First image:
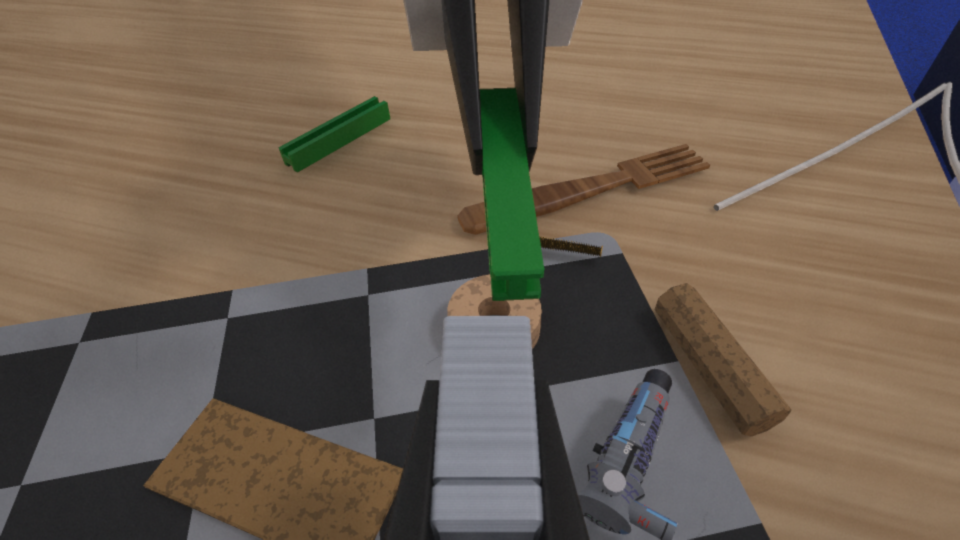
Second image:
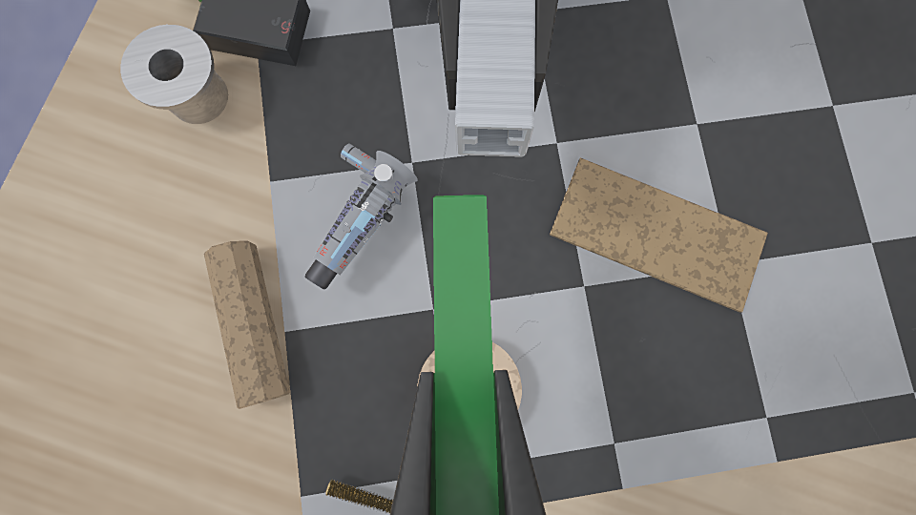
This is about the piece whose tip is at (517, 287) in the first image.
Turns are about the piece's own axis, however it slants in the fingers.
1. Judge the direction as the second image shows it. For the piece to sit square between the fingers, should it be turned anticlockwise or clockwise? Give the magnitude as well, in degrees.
0.0°
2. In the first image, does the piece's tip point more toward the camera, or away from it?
toward
